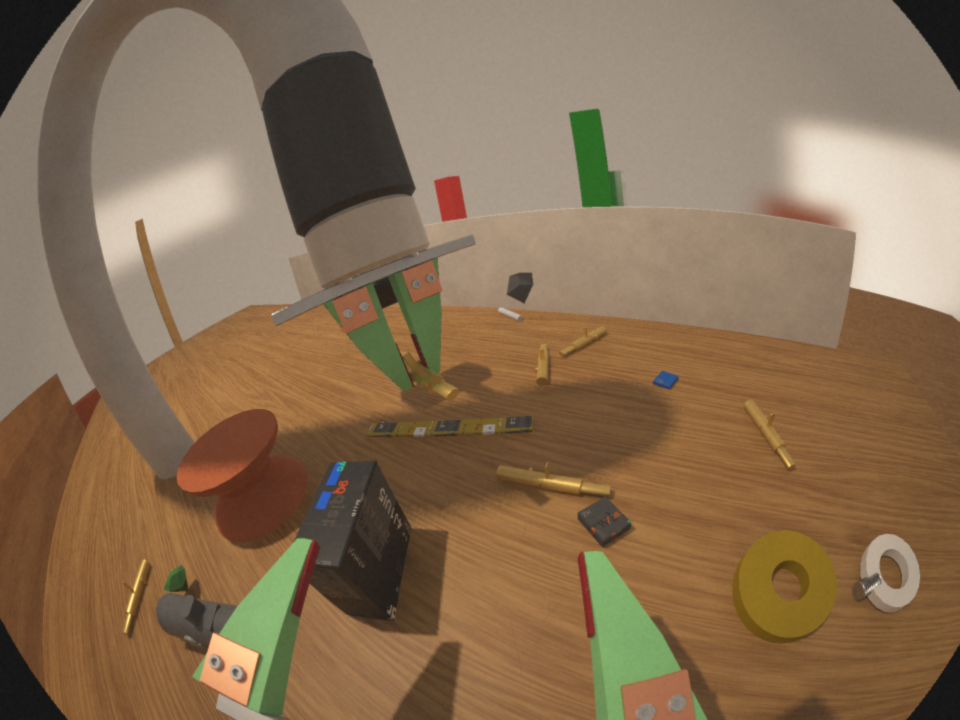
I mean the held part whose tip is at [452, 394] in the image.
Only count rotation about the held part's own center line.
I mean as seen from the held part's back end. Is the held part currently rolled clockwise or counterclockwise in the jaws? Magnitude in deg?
14° clockwise

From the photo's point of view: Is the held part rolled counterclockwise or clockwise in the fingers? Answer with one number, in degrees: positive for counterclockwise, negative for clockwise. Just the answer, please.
14

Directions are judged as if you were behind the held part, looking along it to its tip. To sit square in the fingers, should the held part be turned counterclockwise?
yes

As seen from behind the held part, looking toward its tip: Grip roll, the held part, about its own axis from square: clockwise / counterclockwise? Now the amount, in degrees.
14° clockwise
